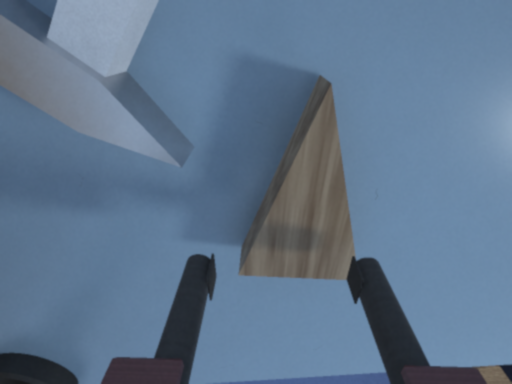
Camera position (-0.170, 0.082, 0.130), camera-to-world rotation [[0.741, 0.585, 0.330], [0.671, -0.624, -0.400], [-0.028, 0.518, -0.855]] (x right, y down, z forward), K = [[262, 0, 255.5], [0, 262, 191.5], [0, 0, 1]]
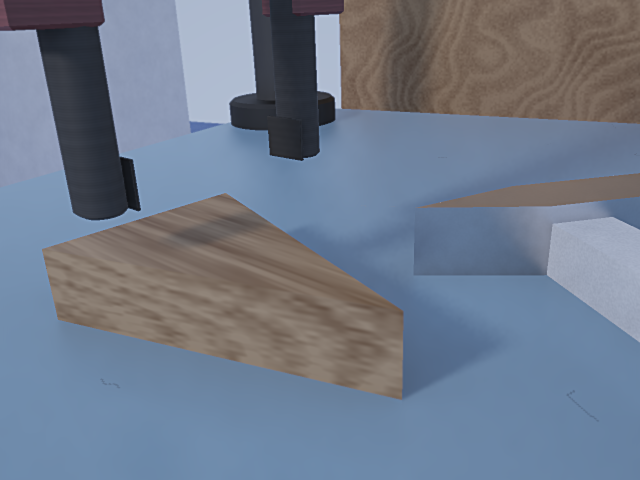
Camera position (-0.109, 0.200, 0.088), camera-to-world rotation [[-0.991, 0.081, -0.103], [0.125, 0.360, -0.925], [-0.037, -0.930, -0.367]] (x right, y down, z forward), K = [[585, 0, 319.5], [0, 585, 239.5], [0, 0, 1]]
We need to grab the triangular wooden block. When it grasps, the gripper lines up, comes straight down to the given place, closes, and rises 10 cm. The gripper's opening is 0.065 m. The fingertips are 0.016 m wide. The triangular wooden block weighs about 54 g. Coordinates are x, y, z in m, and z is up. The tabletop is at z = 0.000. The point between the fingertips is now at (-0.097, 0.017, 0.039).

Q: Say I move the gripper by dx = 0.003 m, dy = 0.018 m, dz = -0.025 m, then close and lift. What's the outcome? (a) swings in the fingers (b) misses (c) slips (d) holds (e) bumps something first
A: d
